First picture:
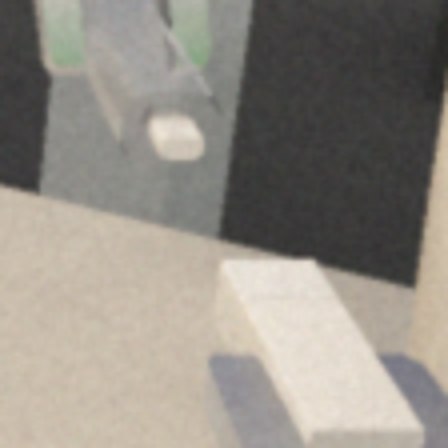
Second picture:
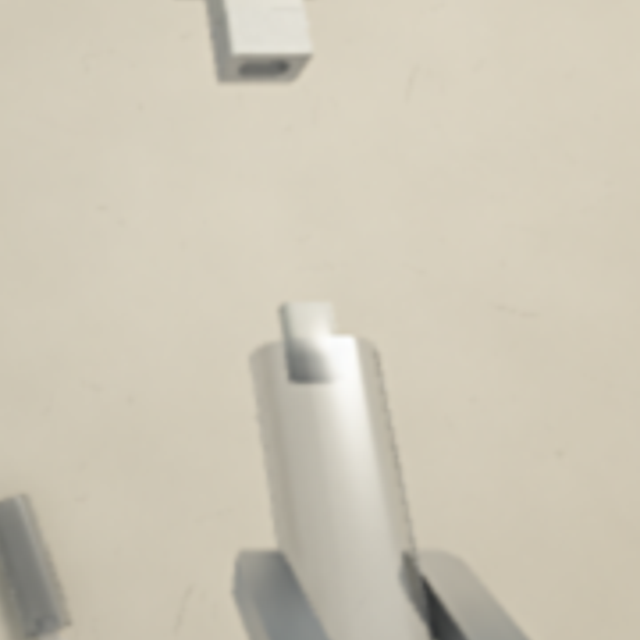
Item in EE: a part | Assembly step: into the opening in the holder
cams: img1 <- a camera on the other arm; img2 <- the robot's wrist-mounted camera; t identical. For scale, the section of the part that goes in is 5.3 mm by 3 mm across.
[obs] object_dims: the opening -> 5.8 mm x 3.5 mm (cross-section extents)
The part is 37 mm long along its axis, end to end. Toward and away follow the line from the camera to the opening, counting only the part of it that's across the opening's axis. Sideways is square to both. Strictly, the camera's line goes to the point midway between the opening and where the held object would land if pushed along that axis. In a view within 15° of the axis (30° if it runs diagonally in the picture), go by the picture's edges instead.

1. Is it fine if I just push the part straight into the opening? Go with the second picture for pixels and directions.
Yes. It's lined up and straight, so slide it straight in.
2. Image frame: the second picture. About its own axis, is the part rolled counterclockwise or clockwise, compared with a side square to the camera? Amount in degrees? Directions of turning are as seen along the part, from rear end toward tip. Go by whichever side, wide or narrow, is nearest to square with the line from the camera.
Hard to tell from this view: probably between 48 degrees clockwise and 16 degrees clockwise. A closer look or another angle would help.
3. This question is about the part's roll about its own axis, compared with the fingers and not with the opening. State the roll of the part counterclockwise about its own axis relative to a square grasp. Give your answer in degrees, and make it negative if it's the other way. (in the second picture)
0
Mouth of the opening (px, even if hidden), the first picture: (264, 291)
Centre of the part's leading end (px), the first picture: (182, 148)
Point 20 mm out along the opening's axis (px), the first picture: (204, 186)
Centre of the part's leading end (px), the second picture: (304, 305)
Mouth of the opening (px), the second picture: (264, 68)
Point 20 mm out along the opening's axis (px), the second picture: (291, 229)
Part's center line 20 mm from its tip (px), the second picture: (336, 499)
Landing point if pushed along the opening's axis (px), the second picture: (264, 68)
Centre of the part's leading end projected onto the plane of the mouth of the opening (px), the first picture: (264, 291)
